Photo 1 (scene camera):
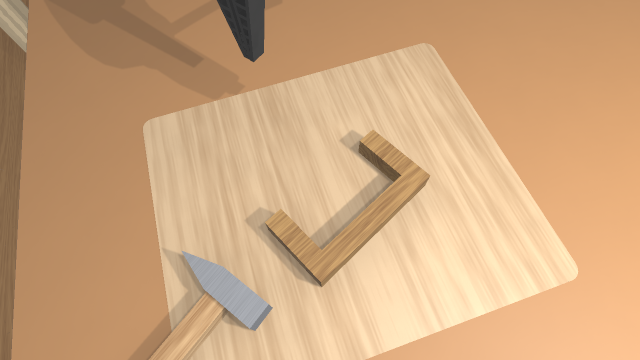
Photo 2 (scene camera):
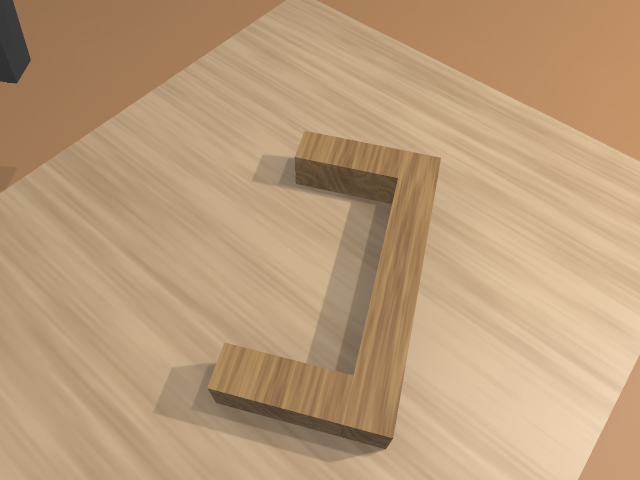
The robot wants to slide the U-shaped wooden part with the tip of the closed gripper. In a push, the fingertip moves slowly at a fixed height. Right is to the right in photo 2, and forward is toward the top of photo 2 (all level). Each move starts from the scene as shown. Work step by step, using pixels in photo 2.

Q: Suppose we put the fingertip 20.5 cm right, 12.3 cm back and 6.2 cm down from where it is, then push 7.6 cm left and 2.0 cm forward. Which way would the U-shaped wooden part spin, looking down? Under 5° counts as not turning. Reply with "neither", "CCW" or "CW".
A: Center of mass: [362, 273]
Path: [496, 402] to [310, 355]
Looking along the push, its line passes 4.3 cm left of the center of mass.
Pushing on the left turns it clockwise.
Answer: CW

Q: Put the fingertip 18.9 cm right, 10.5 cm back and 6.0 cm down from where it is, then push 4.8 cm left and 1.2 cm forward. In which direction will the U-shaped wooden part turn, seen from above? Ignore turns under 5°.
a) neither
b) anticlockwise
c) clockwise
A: Center of mass: [362, 273]
Path: [451, 358] to [337, 330]
Looking along the push, its line passes 3.0 cm left of the center of mass.
Pushing on the left turns it clockwise.
Answer: c

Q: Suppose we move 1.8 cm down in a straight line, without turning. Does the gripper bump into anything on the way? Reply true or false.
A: Path of the gripper's tip: [9, 70] to [29, 102]
Height above the table: 7.0 cm to 5.3 cm
Nothing is in the way.
Answer: false

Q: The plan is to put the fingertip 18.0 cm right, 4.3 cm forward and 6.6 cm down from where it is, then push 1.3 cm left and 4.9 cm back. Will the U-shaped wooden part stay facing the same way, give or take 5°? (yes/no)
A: Center of mass: [362, 273]
Path: [398, 117] to [382, 182]
Looking along the push, its line passes 0.1 cm right of the center of mass.
That leaves almost no lever to turn it.
Answer: yes
